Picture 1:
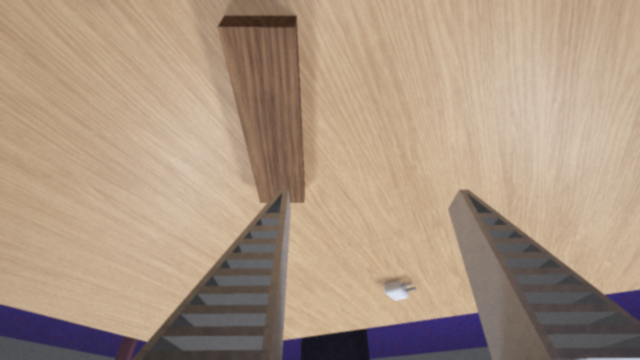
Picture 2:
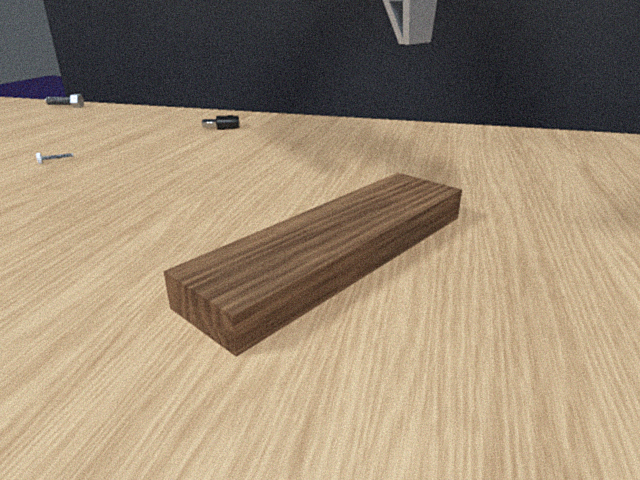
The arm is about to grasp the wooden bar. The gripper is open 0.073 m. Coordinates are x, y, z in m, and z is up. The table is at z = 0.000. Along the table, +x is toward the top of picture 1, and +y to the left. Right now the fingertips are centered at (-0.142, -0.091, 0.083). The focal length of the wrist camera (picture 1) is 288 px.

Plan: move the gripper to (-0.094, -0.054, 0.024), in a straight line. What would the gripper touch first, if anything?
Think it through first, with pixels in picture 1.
Path of the gripper's tip: (371, 199) to (287, 32)
Height above the table: 0.083 m to 0.024 m
Nothing is in the way.
Answer: Nothing

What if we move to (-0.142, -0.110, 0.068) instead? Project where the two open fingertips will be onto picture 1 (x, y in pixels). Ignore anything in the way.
(330, 173) and (481, 173)

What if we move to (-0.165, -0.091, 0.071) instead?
(294, 207) and (431, 206)
